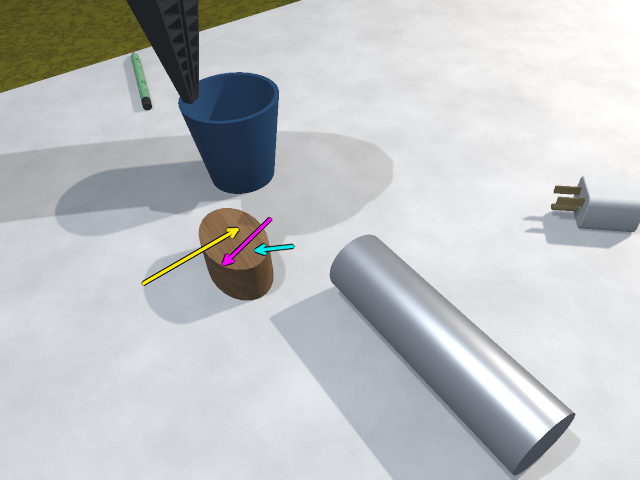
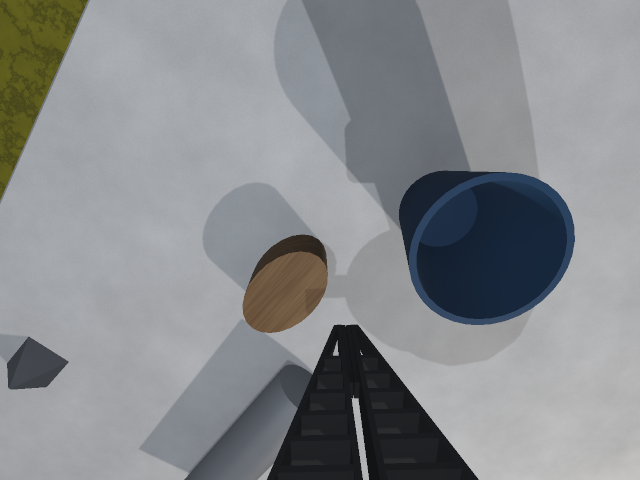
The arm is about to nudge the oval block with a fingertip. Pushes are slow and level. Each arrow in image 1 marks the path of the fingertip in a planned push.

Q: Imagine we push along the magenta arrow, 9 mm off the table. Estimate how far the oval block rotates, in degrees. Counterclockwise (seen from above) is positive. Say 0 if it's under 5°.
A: 36
